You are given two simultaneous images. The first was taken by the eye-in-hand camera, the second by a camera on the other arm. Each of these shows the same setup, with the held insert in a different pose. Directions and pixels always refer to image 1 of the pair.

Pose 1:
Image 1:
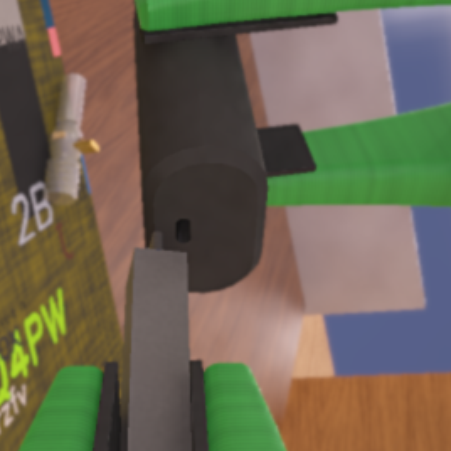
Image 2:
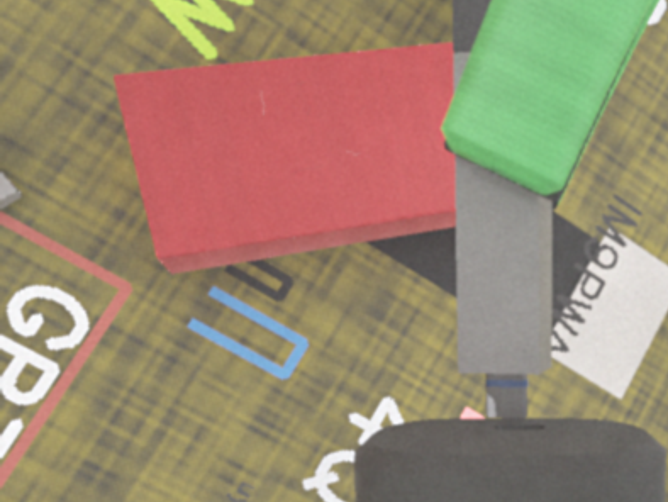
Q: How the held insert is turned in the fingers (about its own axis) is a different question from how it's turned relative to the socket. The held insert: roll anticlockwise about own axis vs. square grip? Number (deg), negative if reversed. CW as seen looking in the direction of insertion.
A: -11
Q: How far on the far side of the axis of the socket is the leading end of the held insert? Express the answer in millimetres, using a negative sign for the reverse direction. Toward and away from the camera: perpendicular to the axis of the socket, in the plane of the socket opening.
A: 1.3
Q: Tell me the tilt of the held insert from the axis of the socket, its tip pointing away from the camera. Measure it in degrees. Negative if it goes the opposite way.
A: 0
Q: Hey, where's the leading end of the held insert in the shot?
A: [155, 241]

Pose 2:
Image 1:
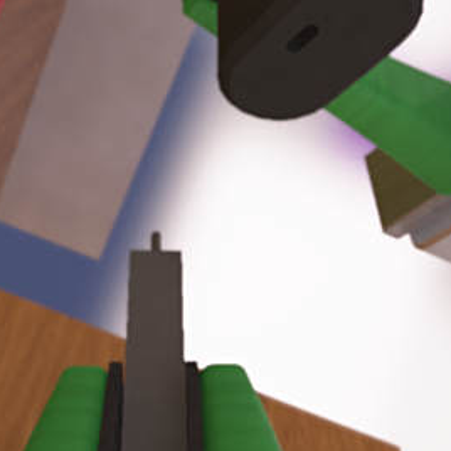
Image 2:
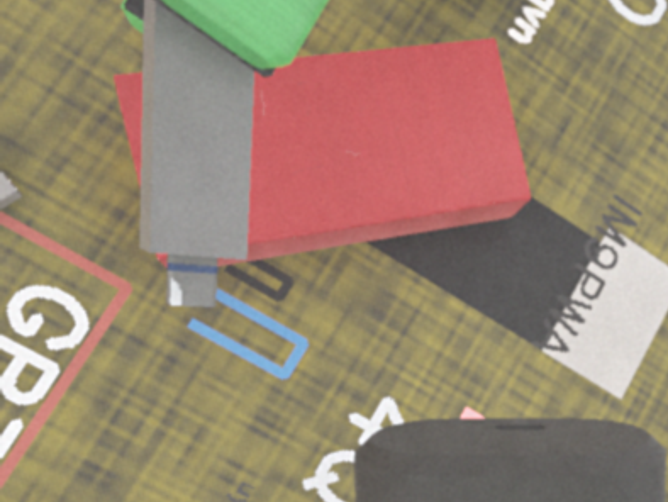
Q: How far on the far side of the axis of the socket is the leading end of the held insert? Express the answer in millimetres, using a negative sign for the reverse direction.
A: 24.8
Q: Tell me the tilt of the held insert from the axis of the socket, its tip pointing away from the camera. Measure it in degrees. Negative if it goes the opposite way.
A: 5
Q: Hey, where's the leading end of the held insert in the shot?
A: [156, 241]

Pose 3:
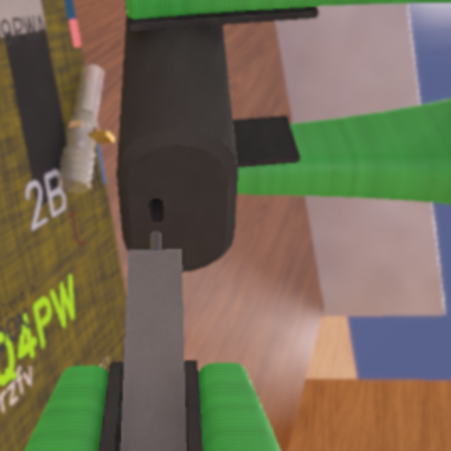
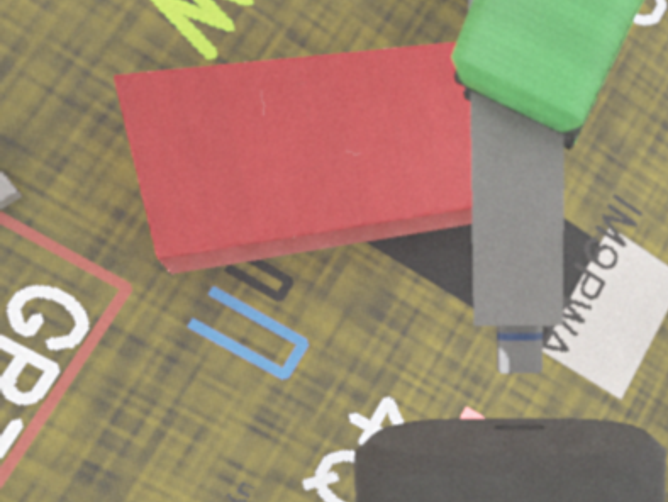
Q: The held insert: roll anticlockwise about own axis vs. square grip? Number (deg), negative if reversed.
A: 0
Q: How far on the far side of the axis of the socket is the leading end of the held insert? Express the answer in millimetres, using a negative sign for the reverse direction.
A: 0.0
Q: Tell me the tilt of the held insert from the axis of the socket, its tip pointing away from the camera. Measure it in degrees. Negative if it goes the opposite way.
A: 0
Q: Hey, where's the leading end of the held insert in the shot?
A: [156, 241]
